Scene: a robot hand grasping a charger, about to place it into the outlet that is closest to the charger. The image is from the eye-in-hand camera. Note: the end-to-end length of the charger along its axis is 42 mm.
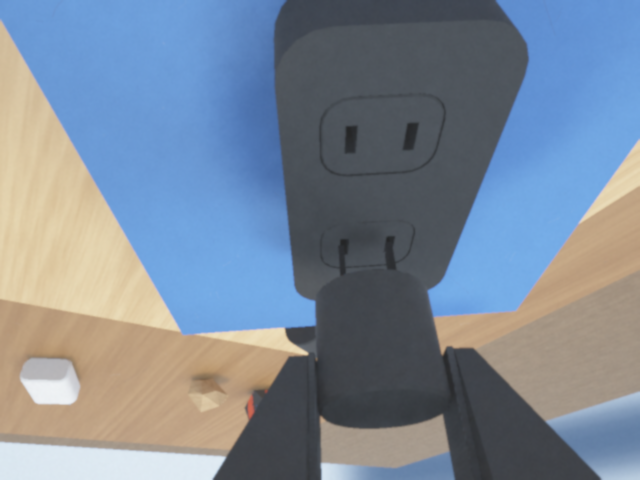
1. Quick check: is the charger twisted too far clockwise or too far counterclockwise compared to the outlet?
counterclockwise

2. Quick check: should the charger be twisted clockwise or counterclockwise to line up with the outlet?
clockwise

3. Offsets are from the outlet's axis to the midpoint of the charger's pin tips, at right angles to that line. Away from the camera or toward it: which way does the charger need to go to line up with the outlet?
away

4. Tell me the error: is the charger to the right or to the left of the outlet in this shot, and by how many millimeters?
To the left, 1 millimeter

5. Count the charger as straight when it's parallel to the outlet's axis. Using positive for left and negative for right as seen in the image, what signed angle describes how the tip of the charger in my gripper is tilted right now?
-2.5°
